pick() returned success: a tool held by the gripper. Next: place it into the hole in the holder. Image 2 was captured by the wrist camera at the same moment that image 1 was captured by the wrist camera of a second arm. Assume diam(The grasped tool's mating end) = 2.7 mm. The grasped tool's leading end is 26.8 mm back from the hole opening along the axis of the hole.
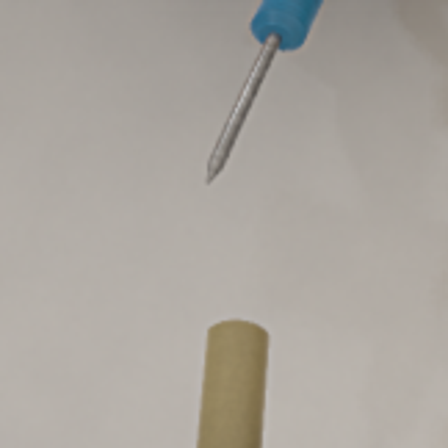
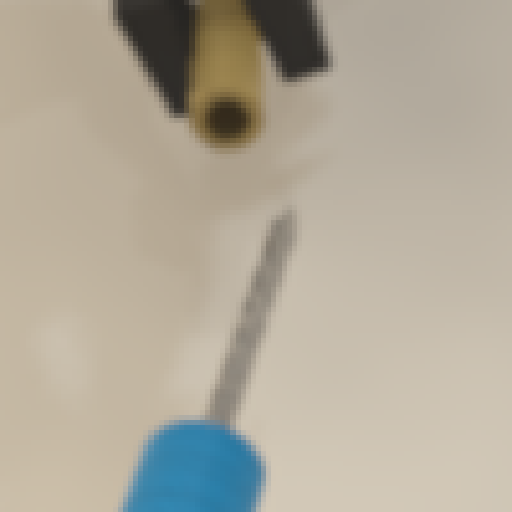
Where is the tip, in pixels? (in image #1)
(207, 183)

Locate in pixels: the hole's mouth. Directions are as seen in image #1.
(238, 333)

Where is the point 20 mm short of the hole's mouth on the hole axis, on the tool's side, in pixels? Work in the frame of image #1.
(248, 216)

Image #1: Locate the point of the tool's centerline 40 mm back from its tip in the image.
(278, 30)

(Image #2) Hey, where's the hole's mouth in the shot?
(226, 120)

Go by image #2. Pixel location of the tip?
(291, 209)

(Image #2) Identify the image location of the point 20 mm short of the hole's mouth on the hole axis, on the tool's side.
(225, 193)

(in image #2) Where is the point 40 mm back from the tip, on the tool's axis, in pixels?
(203, 470)

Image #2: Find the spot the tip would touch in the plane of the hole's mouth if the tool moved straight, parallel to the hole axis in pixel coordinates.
(285, 109)

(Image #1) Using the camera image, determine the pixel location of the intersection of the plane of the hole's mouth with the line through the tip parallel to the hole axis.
(190, 334)

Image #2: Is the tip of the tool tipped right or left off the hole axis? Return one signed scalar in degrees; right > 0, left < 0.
11.3

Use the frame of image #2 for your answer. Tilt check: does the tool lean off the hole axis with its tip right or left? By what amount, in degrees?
Right, 11.3°

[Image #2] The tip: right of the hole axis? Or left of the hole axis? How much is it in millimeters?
Right, 6.5 mm

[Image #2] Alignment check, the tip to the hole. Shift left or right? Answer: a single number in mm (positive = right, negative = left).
-6.5

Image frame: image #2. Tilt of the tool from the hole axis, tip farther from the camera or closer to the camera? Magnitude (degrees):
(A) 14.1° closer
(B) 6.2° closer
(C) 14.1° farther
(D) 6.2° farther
B

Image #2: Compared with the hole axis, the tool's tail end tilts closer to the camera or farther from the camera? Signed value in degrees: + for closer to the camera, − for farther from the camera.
-6.2
